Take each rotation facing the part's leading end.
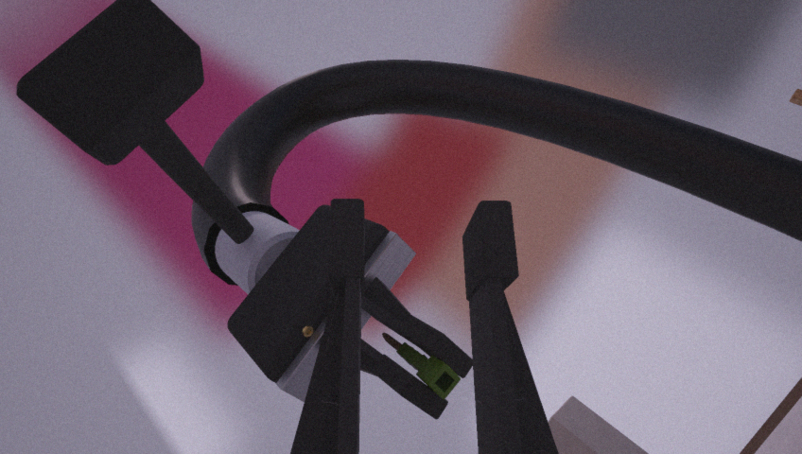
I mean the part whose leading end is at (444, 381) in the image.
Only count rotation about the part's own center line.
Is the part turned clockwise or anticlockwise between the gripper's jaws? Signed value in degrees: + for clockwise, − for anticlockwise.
6
